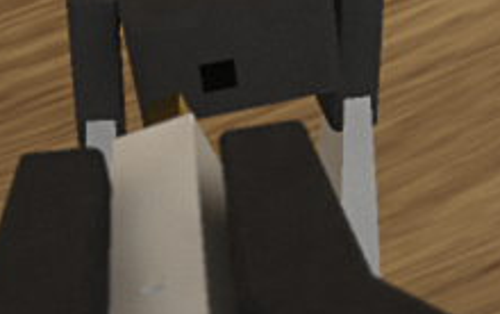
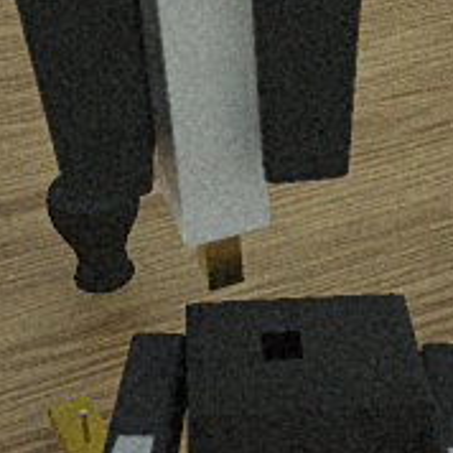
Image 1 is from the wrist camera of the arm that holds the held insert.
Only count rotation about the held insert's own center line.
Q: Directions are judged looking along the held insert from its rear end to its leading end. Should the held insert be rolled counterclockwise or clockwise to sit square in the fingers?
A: Clockwise
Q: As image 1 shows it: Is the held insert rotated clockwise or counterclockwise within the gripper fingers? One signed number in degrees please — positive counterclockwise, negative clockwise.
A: 15
